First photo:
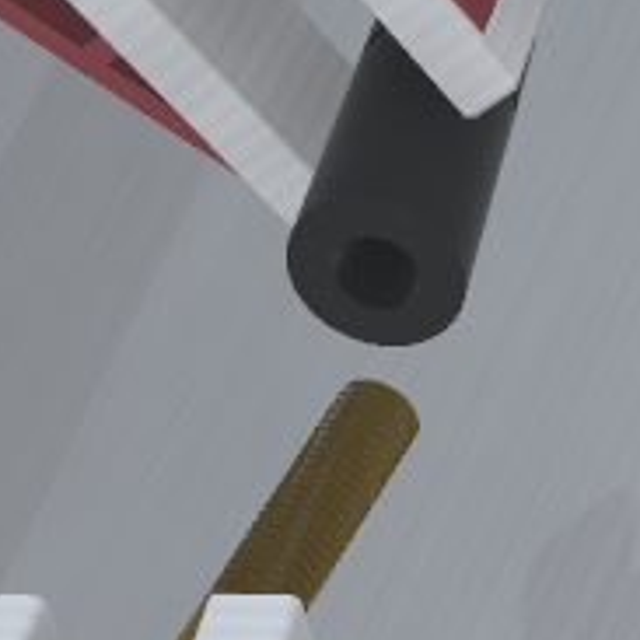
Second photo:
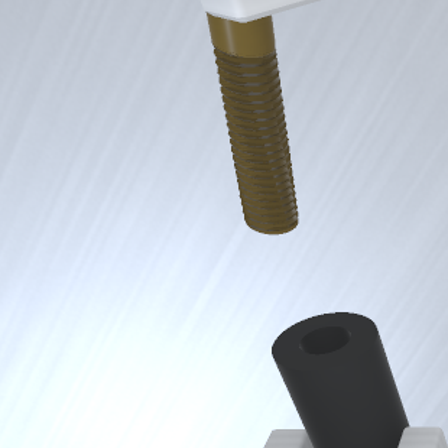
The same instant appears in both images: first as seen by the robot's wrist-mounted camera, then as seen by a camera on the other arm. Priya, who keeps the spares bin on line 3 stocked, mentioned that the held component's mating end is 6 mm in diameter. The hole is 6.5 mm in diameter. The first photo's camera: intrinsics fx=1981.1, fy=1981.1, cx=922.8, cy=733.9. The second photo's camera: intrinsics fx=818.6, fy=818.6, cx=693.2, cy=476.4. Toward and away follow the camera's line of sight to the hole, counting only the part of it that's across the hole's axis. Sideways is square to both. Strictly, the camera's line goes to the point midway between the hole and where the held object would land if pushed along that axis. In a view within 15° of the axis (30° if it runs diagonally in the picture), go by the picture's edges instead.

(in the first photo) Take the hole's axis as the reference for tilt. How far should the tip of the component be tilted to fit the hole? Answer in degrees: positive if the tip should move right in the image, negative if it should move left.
-11°

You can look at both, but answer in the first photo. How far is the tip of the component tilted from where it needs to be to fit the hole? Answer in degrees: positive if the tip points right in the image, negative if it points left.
+11°

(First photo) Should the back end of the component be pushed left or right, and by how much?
Right, 11°

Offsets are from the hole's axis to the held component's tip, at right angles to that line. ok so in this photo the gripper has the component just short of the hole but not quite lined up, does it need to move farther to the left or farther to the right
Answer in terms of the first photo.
farther to the left

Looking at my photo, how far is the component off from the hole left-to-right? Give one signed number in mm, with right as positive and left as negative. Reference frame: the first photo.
+3 mm

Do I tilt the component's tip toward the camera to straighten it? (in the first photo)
No.

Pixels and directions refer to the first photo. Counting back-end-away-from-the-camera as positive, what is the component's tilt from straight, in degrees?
10 degrees
